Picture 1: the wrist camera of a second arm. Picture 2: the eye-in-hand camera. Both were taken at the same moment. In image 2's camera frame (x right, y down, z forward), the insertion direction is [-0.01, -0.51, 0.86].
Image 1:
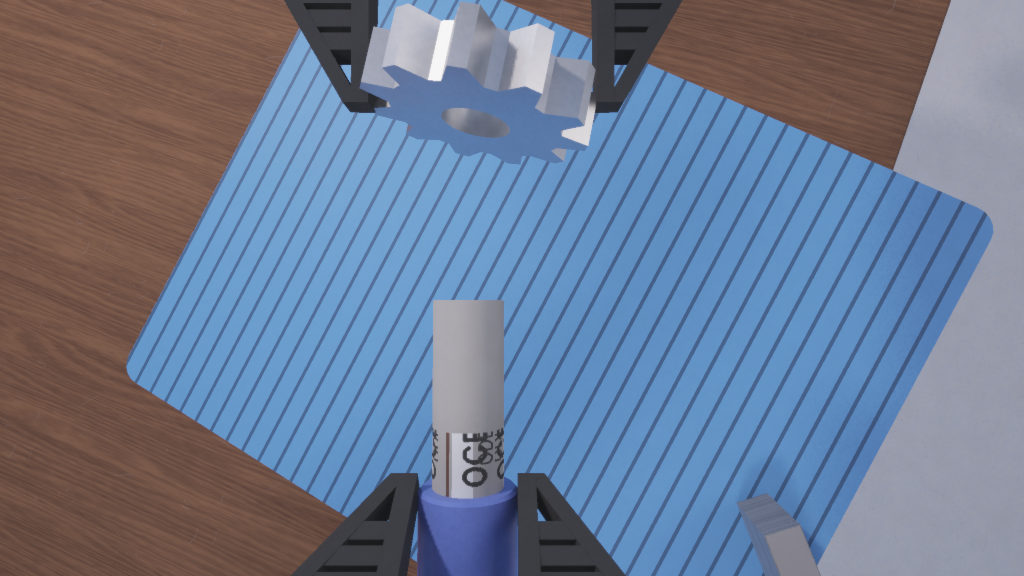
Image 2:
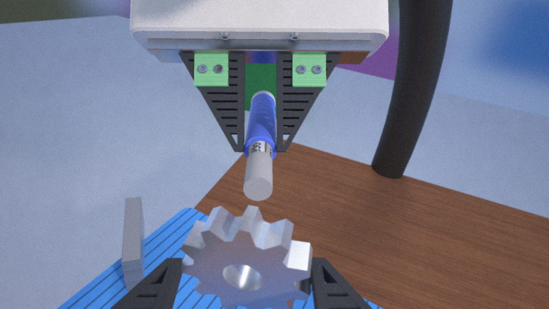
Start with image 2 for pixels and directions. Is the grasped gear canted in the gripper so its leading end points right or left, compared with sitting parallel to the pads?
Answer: right
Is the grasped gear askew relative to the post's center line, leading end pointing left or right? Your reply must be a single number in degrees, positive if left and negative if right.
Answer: -11
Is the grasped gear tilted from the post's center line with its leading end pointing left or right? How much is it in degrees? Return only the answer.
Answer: right, 11°
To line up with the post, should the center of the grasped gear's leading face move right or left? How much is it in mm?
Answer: right, 1.0 mm
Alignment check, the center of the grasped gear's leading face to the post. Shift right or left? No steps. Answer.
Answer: right
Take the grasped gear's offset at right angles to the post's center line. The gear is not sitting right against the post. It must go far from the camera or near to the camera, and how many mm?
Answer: Near to the camera, by 1.3 mm.
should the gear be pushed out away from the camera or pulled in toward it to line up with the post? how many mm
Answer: pulled in toward the camera, 1.3 mm
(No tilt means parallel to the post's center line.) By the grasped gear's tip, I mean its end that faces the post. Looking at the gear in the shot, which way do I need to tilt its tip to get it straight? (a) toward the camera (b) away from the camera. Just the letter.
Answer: b
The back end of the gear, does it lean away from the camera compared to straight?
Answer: Yes
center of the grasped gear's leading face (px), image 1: (475, 123)
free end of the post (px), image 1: (468, 300)
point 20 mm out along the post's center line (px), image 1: (469, 187)
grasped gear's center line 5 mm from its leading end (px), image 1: (481, 97)
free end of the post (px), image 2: (257, 189)
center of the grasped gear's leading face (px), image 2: (251, 251)
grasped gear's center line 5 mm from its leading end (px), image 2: (247, 264)
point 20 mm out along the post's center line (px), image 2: (255, 223)
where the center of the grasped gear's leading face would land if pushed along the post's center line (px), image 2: (255, 191)
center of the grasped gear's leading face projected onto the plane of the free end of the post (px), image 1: (475, 300)
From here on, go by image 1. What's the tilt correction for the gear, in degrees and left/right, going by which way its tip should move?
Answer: 11° right
